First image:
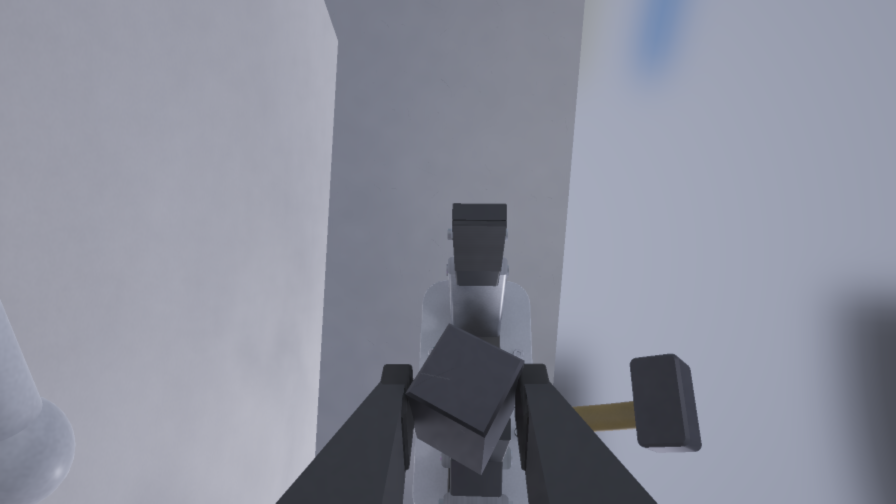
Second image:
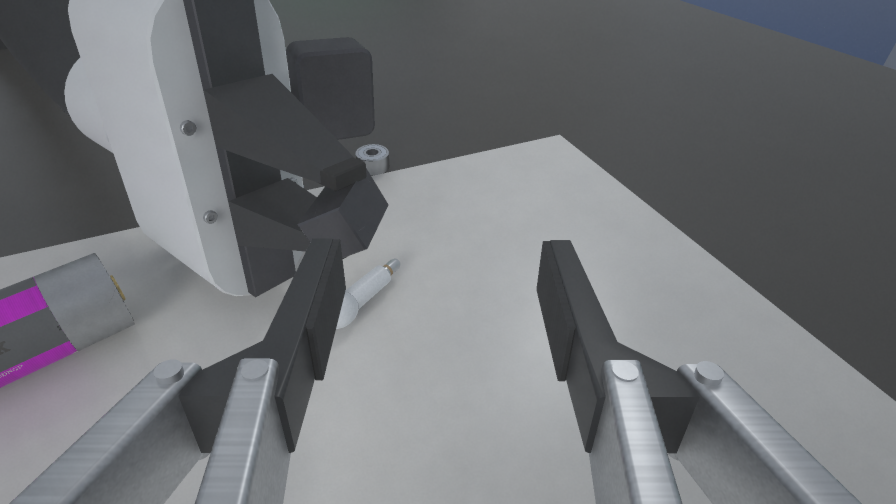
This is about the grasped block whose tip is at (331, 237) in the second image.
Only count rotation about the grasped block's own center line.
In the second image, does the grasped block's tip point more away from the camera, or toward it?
toward
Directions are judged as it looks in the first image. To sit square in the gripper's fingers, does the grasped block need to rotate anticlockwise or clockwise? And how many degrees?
anticlockwise, 28.9°
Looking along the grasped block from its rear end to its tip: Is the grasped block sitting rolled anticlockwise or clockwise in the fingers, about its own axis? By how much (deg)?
clockwise, 28.9°
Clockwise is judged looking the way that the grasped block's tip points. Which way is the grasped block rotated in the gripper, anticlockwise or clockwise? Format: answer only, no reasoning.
clockwise
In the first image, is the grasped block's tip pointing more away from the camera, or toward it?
away
